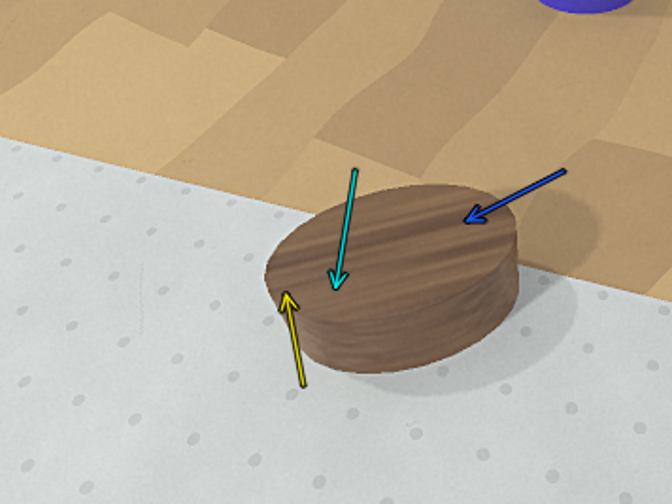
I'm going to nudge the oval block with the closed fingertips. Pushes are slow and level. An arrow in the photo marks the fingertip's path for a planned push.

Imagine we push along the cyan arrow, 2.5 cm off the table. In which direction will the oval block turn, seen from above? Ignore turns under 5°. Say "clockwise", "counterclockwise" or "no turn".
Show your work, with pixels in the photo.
The push goes from [355, 170] to [335, 287].
In the photo, it goes mostly down.
The center of mass is at [402, 277]. Projected to the push's height, it's at [397, 260].
The push's line passes left of the center of mass.
Pushing down, left of the center of mass, turns it counterclockwise.
Answer: counterclockwise
